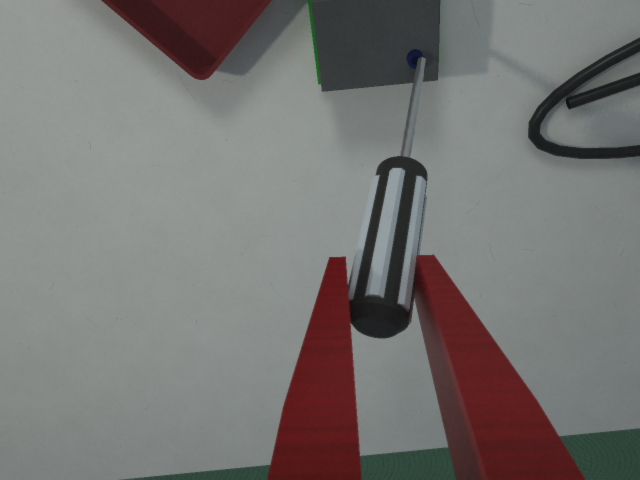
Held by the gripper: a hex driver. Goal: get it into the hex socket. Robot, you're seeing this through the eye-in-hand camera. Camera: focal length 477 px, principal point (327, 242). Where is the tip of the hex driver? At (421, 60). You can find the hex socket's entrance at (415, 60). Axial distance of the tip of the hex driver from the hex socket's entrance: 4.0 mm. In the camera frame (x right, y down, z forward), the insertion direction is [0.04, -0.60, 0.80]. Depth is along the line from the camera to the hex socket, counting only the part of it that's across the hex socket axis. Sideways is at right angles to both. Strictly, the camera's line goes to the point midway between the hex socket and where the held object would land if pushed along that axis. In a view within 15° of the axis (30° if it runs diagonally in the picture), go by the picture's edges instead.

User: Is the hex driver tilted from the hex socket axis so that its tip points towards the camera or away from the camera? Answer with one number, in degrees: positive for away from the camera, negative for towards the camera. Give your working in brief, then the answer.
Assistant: Tip at (421, 60)
50 mm back along its center line: (409, 131)
If it were straight, that would be at (437, 100)
The difference has a component of 20.1 px away from the camera
At about 2.39 px/mm, that's 20.1 / 2.39 = 8.4 mm
Its back end leans asin(8.4 / 50) = 10° that way, so its tip points towards the camera
Final answer: -10
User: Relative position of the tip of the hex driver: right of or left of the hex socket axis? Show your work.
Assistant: Tip at (421, 60), hex socket at (415, 60)
Gap along the axis ≈ 4.0 mm
Pushed straight in, it lands at (420, 57)
Its miss has a component of 5.6 px right
Scale that way ≈ 2.25 px/mm
Offset = 5.6 / 2.25 = 2.5 mm
Final answer: right
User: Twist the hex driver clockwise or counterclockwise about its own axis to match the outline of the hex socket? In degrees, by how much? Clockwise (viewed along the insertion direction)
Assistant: Can't tell exactly from this view: probably between 0° and 28° counterclockwise. A closer look or another angle would help.
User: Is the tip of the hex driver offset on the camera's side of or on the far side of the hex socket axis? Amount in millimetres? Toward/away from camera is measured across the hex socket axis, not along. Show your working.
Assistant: Tip at (421, 60), hex socket at (415, 60)
Gap along the axis ≈ 4.0 mm
Pushed straight in, it lands at (420, 57)
Its miss has a component of 0.2 px towards the camera
Scale that way ≈ 2.11 px/mm
Offset = 0.2 / 2.11 = 0.1 mm
Final answer: 0.1 mm to the camera's side
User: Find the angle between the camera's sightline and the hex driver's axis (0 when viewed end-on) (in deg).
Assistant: 32
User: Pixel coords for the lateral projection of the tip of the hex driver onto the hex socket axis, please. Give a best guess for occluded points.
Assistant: (416, 63)
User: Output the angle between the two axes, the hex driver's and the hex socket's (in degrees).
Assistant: 19
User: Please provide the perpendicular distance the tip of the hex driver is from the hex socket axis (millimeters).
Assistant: 2.5
